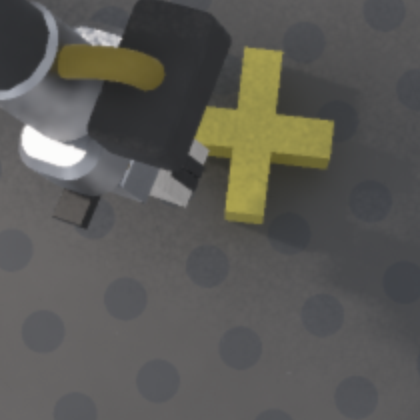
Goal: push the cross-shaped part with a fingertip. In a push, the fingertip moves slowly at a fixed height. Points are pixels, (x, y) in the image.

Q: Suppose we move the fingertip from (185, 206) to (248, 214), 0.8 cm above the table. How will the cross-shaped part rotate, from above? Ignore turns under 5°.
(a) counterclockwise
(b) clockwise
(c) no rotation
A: a
